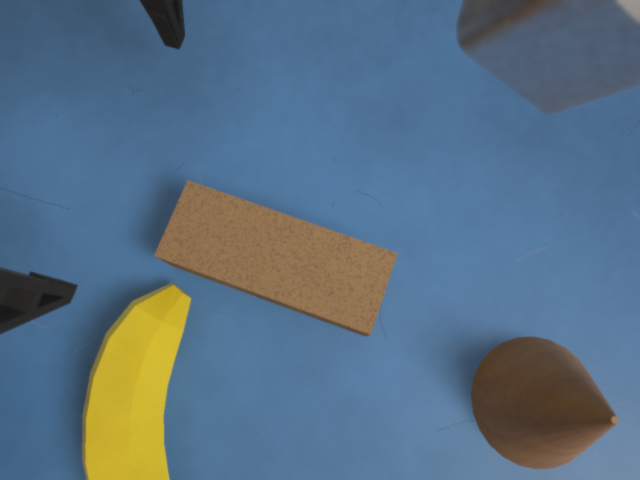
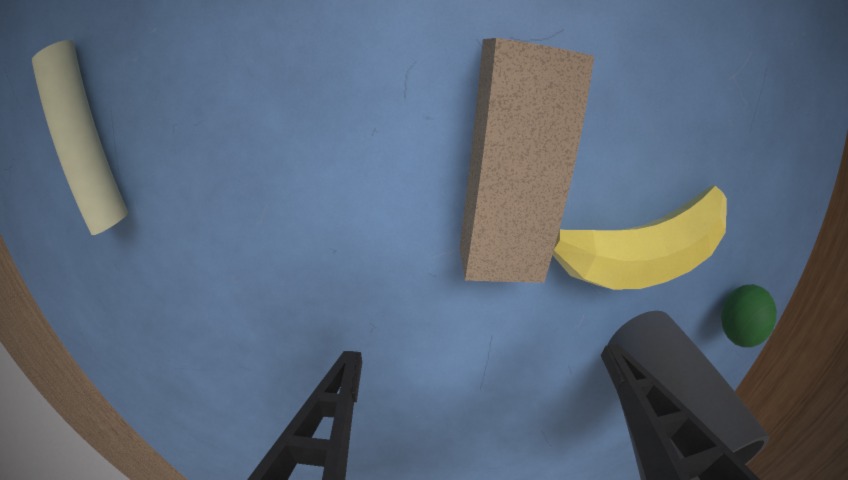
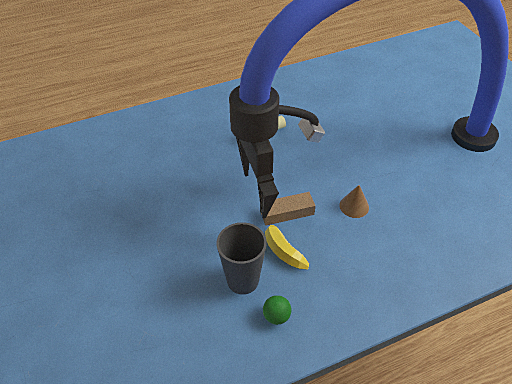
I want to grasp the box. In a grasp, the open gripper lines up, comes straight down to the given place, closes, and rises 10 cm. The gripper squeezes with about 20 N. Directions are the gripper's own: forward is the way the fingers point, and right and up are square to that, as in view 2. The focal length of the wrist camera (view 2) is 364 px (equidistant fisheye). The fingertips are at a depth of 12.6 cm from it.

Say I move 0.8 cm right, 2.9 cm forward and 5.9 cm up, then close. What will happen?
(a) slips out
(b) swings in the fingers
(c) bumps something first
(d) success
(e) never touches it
e

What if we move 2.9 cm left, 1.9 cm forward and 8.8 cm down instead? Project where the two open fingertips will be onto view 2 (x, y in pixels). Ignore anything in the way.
(330, 427) and (491, 429)

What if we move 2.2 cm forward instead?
(368, 316) and (584, 314)

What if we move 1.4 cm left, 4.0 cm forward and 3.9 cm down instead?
(350, 347) and (528, 347)
